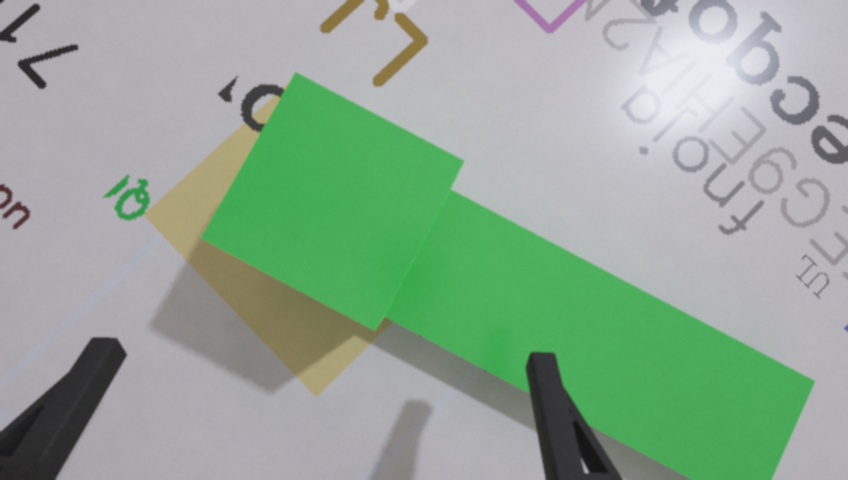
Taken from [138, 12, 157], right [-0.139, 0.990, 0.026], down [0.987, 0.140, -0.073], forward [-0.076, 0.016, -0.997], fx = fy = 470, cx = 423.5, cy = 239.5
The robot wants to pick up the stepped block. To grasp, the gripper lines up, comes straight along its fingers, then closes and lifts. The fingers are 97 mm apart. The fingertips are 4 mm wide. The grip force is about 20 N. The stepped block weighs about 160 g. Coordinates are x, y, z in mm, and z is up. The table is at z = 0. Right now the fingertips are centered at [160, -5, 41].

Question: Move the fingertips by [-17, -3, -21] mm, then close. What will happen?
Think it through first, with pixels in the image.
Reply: Open fingertips: [167, 273] and [504, 285]
Their height above the table: 21 mm
Way in: clear.
The fingers overlap it by 15 mm from their tips.
They only catch its edge, so the first finger pushes it aside.
Answer: A finger catches its edge, and pushes it aside.
